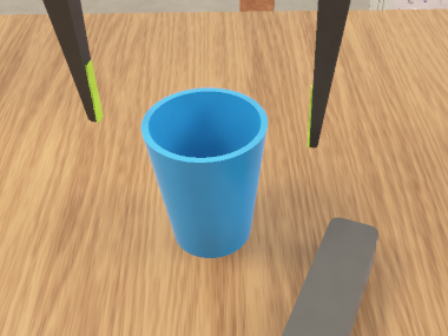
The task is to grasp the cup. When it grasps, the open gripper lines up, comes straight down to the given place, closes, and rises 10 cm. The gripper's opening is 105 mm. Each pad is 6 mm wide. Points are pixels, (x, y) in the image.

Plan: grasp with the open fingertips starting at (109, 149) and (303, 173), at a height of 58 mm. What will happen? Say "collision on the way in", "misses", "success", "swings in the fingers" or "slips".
success
